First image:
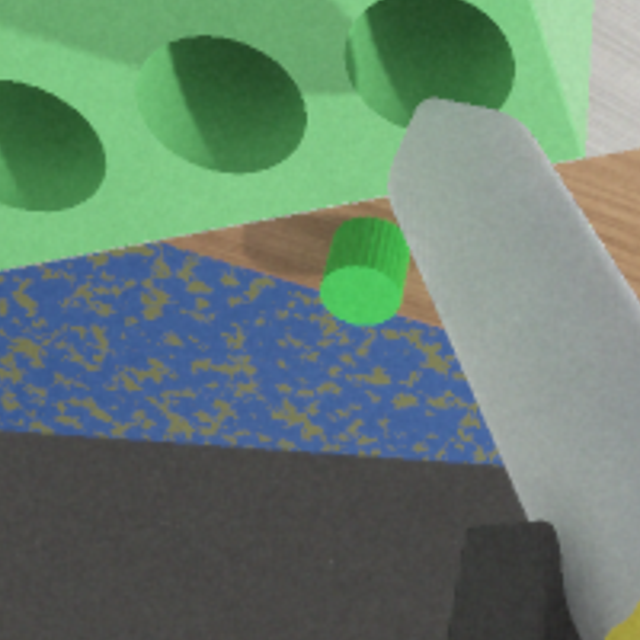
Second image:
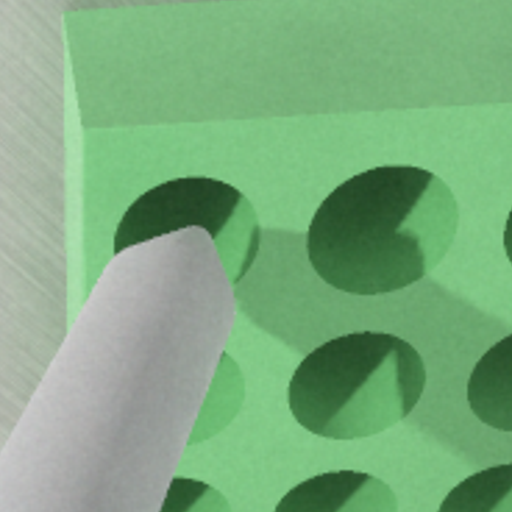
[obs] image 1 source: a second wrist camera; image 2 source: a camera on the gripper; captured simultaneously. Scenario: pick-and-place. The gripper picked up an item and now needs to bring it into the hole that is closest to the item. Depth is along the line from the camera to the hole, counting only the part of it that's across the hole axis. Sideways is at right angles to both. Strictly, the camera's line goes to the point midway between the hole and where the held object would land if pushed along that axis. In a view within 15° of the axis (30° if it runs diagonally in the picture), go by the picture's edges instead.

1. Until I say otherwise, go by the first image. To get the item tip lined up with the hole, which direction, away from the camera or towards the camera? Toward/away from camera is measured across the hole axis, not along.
towards

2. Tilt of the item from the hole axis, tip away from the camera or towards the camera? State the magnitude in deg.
11° away

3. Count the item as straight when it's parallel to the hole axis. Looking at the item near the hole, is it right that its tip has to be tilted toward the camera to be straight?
Yes

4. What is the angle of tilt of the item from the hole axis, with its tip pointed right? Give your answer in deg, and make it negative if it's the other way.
-18

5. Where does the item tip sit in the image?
(432, 114)

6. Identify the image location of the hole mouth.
(430, 65)

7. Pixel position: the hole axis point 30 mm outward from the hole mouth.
(407, 176)

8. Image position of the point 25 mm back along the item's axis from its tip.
(473, 190)

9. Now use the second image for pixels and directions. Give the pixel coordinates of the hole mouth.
(186, 242)

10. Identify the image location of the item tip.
(195, 240)

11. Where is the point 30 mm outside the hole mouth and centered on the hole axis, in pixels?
(210, 330)

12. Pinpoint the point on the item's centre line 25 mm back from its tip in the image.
(160, 314)

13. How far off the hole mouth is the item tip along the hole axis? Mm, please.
7.4 mm

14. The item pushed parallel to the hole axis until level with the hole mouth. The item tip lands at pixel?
(189, 220)

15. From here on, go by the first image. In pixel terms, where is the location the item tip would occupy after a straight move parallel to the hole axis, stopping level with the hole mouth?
(437, 89)
